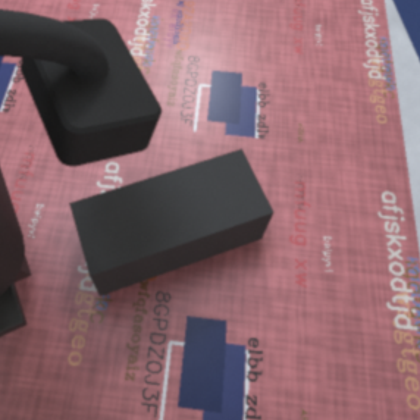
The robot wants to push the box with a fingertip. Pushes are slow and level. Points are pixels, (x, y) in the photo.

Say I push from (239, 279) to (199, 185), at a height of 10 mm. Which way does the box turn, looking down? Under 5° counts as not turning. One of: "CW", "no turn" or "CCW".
CCW
